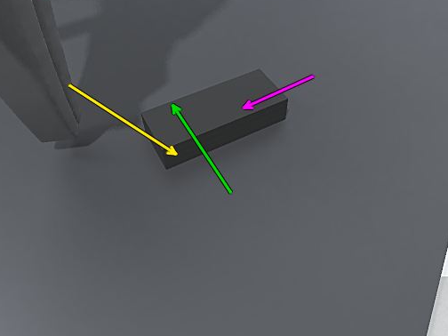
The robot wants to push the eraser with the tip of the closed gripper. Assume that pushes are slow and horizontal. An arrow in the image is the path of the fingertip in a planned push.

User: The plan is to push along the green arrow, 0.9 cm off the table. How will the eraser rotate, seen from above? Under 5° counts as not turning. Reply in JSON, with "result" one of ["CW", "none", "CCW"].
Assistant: {"result": "CW"}
